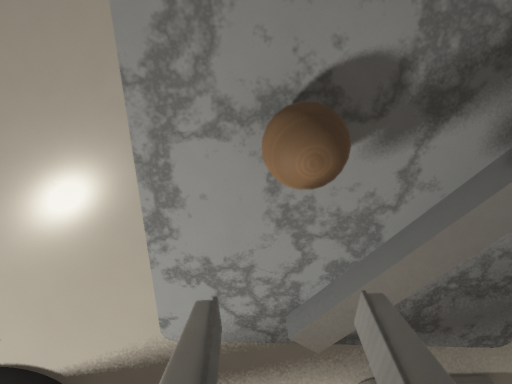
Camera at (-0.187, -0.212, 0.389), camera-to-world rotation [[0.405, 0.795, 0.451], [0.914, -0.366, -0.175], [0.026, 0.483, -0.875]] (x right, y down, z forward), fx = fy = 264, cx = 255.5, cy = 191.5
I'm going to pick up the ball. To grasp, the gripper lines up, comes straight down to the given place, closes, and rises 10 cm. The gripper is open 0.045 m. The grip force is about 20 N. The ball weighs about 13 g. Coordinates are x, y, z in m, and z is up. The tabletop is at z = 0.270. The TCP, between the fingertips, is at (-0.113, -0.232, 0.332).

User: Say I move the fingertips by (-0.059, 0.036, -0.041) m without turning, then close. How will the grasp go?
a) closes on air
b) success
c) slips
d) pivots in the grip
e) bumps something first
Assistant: a

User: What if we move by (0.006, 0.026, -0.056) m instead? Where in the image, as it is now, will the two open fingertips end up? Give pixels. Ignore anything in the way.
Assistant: (280, 206) and (368, 203)

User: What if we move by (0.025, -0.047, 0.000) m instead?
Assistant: (144, 382) and (256, 378)

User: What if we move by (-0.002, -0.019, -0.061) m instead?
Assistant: (197, 220) and (280, 217)

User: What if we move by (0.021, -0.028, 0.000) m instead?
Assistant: (179, 366) and (297, 360)

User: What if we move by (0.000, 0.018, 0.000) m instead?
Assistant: (271, 296) and (413, 290)

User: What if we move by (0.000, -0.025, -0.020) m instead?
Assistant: (171, 287) and (281, 282)
